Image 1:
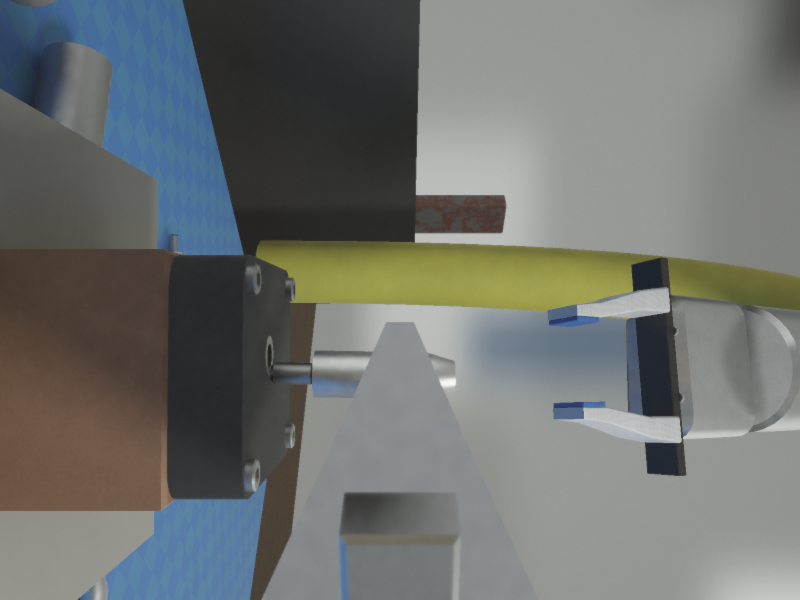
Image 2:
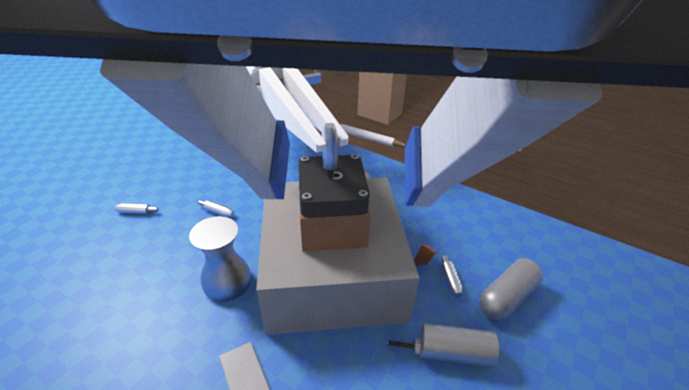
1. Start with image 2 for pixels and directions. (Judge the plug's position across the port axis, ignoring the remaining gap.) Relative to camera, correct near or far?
Far
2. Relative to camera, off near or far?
Near
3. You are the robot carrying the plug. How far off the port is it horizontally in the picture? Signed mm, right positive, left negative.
-4 mm
